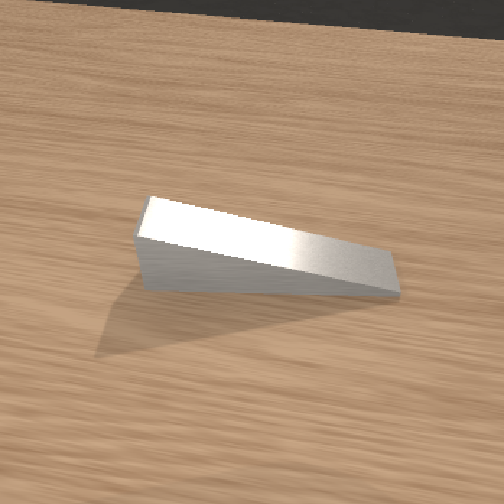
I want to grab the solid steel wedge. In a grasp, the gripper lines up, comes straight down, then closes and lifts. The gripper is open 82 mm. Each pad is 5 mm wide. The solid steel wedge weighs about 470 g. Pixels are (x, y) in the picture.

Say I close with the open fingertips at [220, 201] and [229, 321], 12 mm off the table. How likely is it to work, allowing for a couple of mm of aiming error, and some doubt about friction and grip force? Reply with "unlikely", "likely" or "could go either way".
likely
